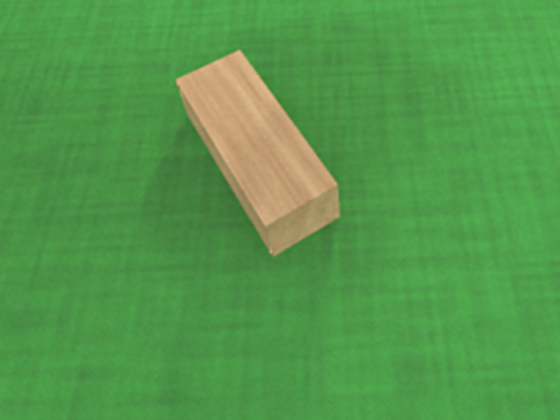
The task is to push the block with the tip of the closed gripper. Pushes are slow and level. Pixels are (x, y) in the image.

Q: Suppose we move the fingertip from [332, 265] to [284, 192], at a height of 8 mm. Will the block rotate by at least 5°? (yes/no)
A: no
